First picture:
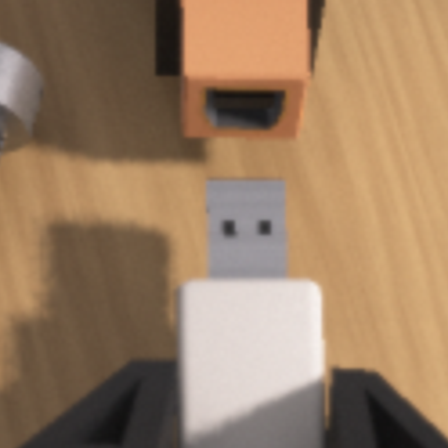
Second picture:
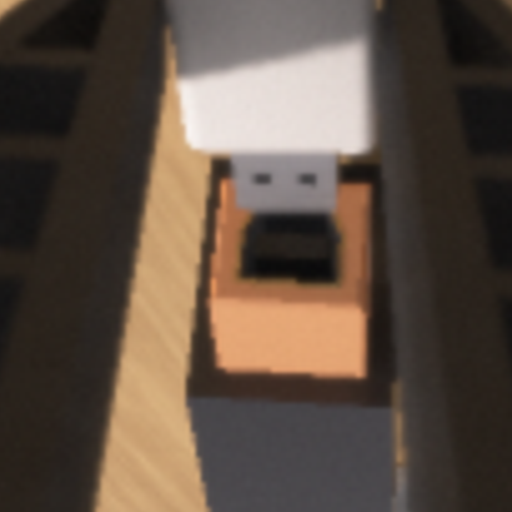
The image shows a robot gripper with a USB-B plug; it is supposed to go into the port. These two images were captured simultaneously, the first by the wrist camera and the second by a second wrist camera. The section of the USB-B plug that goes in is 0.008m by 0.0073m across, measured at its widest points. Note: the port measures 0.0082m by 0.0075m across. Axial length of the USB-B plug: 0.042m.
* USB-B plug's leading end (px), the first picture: [244, 195]
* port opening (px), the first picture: [243, 109]
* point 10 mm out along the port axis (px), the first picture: [245, 193]
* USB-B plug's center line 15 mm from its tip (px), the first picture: [248, 326]
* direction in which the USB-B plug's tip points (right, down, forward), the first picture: [-0.03, -0.95, 0.32]
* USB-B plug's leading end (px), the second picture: [289, 172]
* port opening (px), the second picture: [291, 241]
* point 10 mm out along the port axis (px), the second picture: [287, 187]
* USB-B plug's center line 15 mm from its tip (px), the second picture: [282, 79]
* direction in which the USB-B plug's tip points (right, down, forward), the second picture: [0.02, 0.50, 0.87]
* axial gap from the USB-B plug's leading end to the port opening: 9.2 mm
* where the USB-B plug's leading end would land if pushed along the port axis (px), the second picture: [292, 223]
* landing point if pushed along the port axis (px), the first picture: [243, 118]

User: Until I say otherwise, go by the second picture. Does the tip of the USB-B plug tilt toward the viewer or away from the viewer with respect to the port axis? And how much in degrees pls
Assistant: 0 degrees

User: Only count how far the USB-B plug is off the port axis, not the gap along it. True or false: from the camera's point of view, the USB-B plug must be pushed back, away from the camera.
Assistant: False

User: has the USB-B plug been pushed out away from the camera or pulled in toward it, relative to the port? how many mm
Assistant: pushed out away from the camera, 1.8 mm

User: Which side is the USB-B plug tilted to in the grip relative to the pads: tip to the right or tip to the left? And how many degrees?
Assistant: right, 4 degrees

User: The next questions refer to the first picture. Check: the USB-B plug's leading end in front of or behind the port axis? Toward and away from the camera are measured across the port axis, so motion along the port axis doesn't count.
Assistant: behind

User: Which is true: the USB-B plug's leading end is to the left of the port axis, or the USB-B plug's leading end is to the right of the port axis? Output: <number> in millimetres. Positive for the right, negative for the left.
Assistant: -0.1
